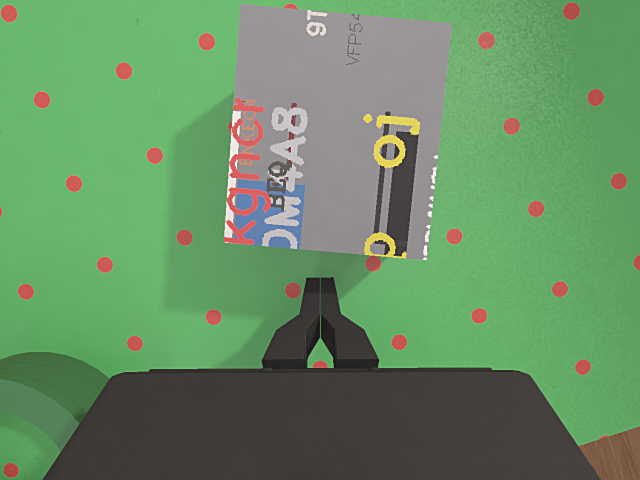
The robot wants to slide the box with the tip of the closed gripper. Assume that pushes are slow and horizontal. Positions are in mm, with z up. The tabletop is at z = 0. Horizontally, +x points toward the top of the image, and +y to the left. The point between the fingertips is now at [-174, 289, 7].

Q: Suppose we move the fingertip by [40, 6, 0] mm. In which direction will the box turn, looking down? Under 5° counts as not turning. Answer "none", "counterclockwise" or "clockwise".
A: clockwise

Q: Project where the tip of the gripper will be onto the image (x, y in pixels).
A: [306, 207]
